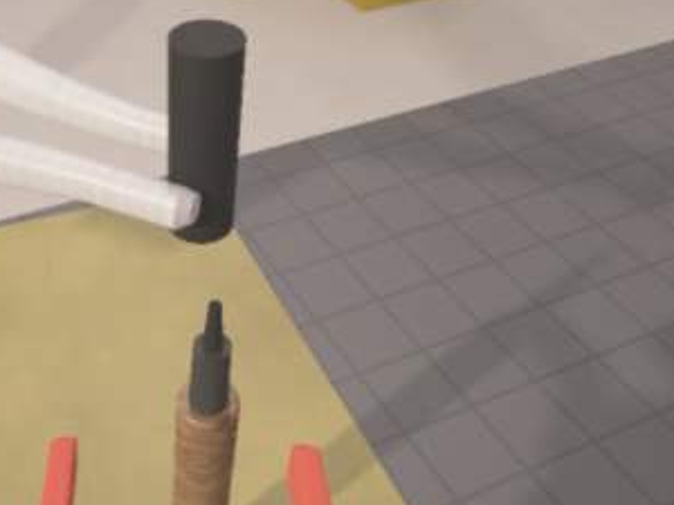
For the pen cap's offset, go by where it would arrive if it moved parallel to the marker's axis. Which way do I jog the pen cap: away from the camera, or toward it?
toward

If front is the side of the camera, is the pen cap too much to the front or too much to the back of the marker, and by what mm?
Too much to the back, 5.4 mm.

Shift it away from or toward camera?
Toward

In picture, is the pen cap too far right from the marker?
No

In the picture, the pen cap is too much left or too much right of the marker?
Too much left

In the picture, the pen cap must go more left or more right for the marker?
More right
